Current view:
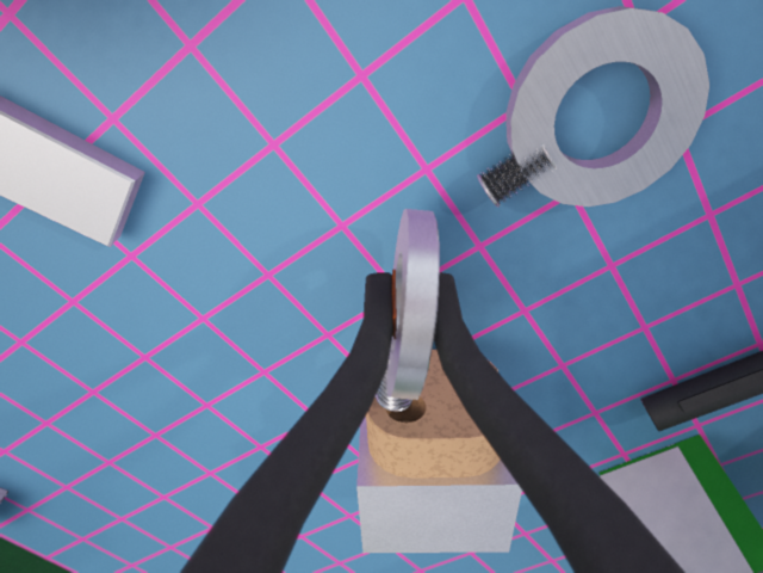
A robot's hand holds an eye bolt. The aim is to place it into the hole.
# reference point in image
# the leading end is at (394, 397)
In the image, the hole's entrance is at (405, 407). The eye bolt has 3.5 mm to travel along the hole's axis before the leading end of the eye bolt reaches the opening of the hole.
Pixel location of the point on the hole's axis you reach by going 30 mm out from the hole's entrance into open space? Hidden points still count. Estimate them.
(405, 316)
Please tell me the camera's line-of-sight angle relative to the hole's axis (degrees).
43
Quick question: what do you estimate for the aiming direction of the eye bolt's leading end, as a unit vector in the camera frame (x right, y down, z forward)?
[-0.10, 0.83, 0.55]
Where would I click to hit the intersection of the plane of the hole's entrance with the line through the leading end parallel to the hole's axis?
(394, 407)
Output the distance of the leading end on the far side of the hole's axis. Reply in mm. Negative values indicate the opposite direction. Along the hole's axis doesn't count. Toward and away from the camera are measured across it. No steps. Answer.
0.0
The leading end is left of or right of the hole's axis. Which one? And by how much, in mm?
3.1 mm left
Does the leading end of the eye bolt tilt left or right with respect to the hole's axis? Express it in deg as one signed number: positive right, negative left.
-7
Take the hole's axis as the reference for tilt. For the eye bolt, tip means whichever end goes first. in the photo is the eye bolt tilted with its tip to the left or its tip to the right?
left
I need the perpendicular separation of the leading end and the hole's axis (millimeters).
3.1
